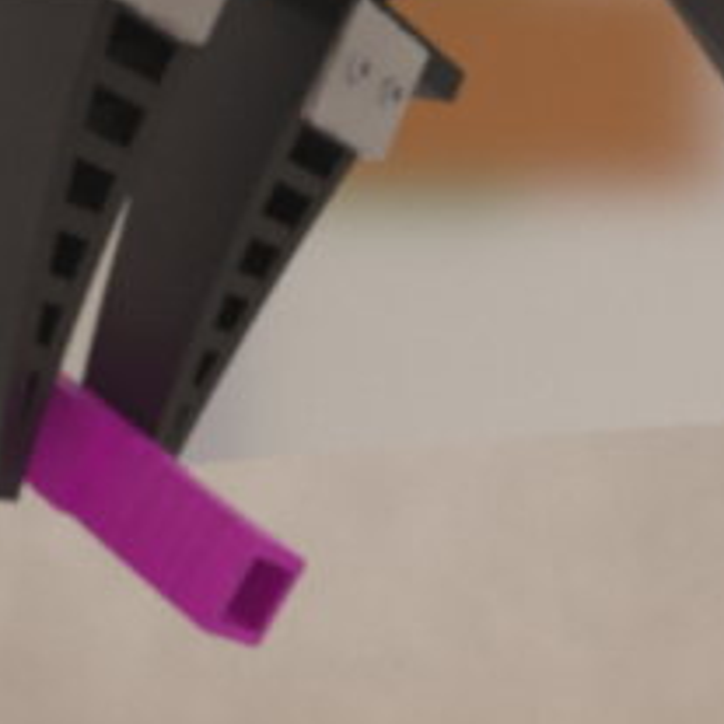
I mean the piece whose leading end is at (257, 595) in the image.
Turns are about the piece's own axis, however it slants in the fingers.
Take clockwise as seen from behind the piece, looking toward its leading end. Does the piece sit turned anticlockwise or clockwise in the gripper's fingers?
Anticlockwise
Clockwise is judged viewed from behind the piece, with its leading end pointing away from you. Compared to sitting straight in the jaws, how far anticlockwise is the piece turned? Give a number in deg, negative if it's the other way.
13
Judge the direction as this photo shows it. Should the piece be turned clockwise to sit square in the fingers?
No
